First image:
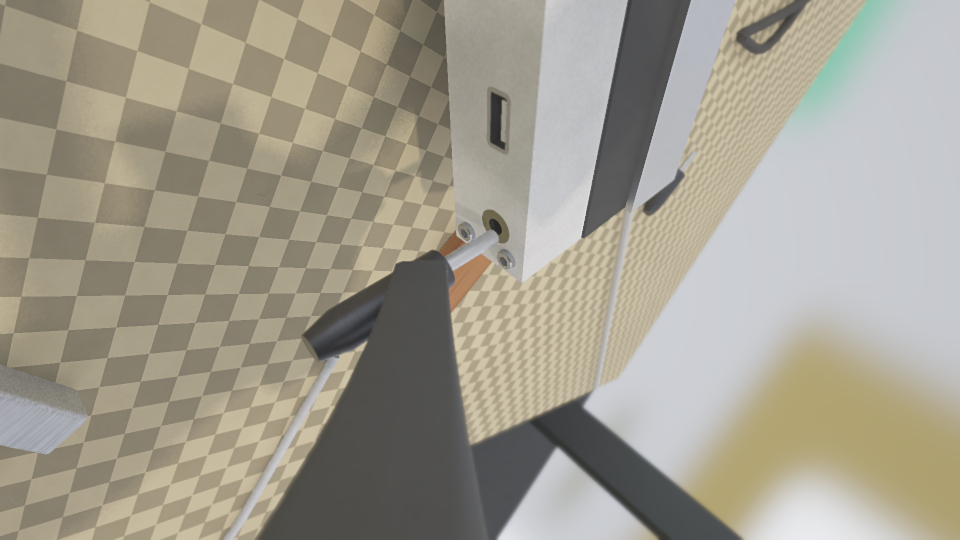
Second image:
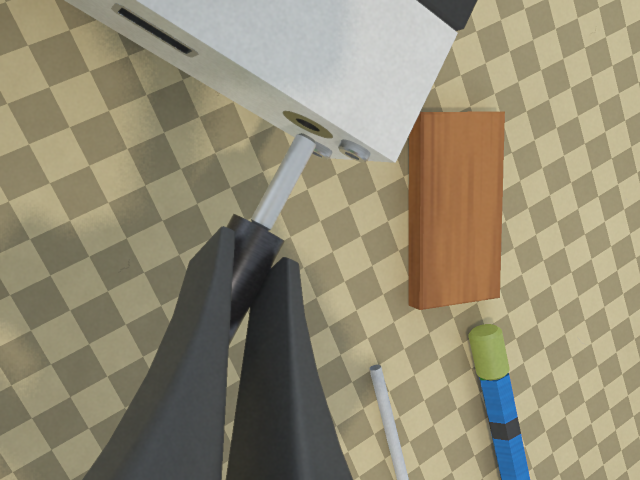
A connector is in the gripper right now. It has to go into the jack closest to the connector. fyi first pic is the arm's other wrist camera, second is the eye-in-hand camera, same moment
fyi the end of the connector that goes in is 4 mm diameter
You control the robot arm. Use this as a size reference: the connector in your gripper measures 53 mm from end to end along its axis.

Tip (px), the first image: [494, 235]
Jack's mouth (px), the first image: [495, 226]
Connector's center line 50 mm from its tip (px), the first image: [322, 341]
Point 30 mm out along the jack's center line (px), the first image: [404, 286]
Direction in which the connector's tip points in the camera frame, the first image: [0.73, -0.47, 0.49]
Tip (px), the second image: [307, 137]
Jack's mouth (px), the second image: [307, 124]
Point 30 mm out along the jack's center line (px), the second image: [233, 276]
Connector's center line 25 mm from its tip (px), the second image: [240, 263]
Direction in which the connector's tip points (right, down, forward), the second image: [0.47, -0.88, 0.06]
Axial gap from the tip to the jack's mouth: 2.4 mm
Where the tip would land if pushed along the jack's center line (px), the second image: [313, 125]
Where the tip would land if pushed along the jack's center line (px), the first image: [501, 231]

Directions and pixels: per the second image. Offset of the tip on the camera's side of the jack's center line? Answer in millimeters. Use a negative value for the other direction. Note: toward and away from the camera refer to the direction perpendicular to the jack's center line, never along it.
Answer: 1.9

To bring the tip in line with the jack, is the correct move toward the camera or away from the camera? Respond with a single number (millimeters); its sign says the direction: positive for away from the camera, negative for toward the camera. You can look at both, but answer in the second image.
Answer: 1.9

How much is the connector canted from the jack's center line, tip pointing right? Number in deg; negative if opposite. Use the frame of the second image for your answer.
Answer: 2.1

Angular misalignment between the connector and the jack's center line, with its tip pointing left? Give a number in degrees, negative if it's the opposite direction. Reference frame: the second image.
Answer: -2.1

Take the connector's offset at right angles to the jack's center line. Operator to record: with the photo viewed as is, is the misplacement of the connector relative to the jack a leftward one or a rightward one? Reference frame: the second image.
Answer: Rightward

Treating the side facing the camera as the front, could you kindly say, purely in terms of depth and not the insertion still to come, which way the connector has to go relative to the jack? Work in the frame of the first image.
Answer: Toward the back

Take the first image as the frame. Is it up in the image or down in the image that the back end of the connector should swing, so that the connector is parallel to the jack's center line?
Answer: Down

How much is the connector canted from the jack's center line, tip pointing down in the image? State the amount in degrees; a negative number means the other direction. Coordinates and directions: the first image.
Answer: 1.9
